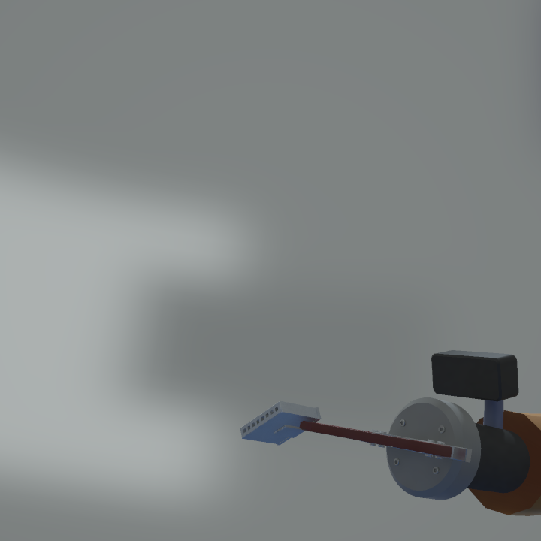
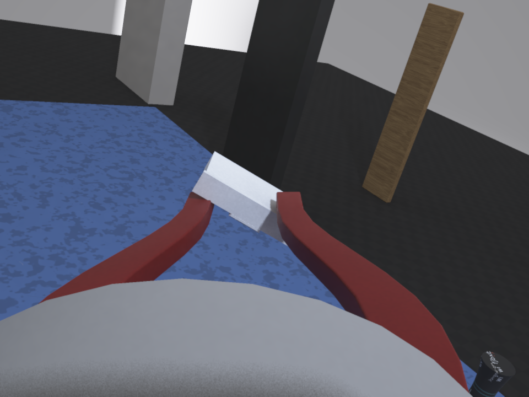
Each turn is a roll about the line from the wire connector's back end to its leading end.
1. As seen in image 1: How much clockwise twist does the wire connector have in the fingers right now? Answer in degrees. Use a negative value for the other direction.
-31.7
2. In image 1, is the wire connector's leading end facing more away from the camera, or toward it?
toward
